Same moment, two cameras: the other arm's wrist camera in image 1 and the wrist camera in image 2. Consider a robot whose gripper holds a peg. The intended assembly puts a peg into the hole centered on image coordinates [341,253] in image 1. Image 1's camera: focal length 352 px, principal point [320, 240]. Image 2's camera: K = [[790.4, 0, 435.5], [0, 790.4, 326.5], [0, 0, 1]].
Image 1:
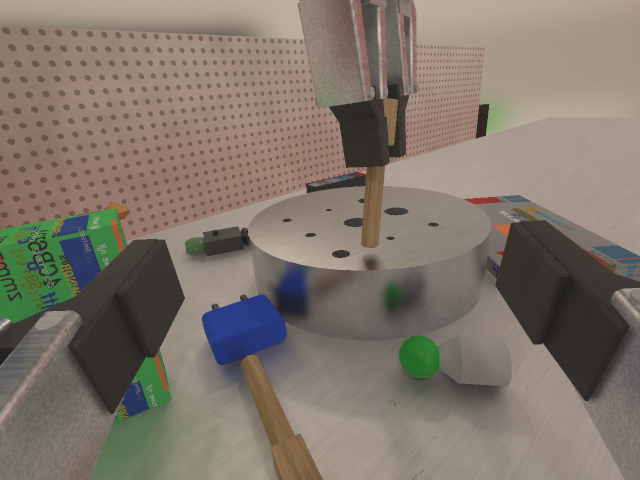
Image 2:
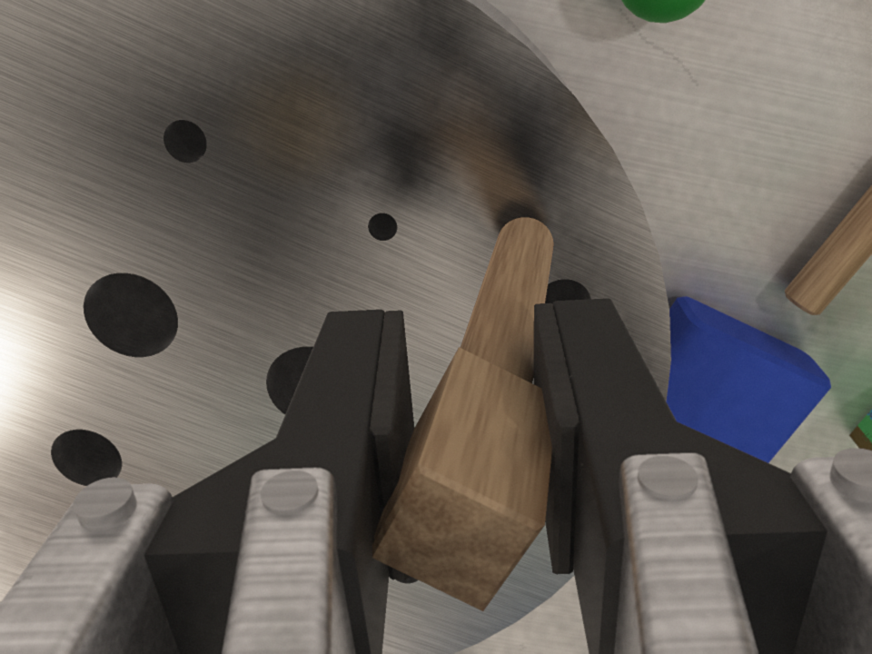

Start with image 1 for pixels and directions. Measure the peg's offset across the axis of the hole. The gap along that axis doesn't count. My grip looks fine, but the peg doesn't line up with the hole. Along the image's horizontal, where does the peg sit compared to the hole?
To the right of it.
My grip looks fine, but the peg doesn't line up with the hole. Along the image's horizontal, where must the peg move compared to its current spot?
To the left of it.
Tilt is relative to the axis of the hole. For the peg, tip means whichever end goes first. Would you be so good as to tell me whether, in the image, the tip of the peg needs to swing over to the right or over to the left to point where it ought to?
It needs to swing 5° over to the right.
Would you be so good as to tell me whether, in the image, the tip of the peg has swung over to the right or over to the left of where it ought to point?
It has swung 5° over to the left.
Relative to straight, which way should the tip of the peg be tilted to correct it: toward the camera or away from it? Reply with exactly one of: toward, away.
away
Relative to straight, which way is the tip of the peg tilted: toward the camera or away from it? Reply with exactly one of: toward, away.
toward
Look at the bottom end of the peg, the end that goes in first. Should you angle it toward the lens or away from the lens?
away
